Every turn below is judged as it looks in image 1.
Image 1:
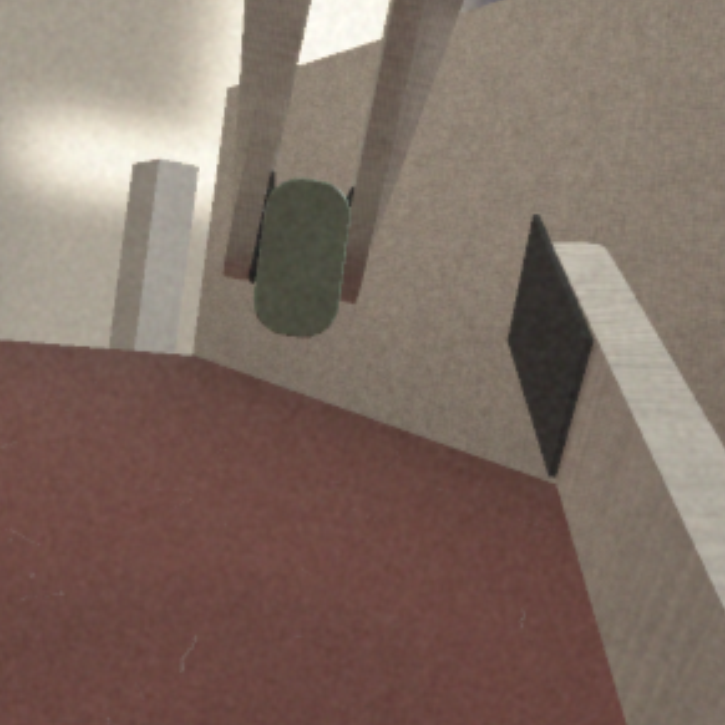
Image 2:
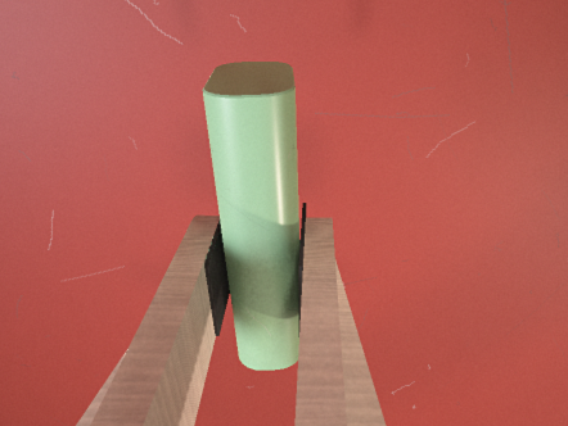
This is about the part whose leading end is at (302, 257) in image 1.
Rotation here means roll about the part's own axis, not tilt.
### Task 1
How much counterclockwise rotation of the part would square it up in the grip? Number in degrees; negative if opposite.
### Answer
-4
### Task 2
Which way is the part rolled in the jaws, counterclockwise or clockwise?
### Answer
Counterclockwise
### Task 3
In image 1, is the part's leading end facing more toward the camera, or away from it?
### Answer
Toward
